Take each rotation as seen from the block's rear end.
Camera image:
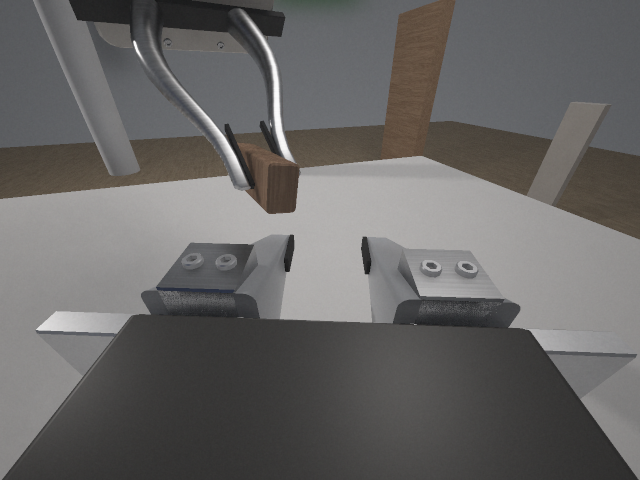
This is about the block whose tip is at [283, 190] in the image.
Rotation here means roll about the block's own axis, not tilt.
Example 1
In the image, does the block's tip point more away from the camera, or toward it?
Toward

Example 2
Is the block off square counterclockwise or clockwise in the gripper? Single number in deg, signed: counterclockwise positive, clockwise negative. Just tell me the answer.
10

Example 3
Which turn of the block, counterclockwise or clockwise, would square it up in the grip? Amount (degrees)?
Clockwise, 10°
